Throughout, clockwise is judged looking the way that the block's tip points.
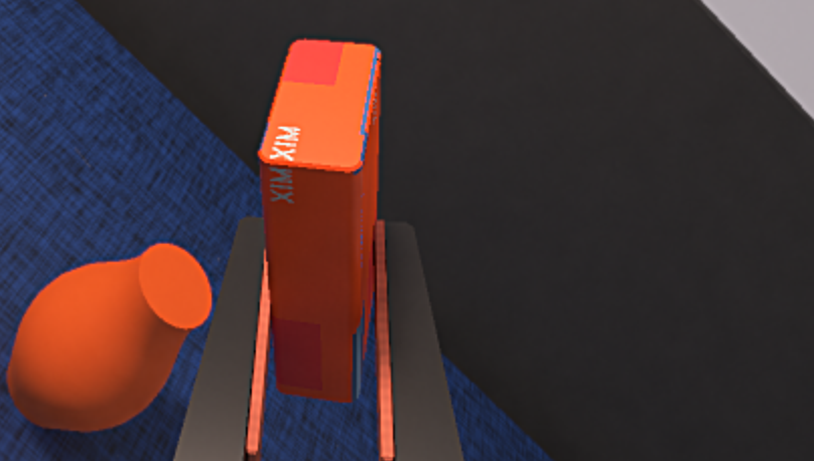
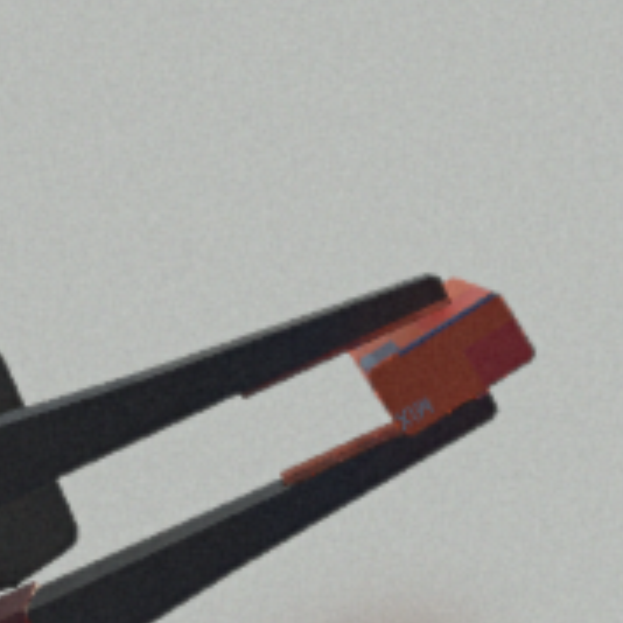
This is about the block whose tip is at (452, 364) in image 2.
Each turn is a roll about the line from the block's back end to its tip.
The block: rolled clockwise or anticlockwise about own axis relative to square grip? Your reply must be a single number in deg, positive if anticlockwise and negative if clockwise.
-7

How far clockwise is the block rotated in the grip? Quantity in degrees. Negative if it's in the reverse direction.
7
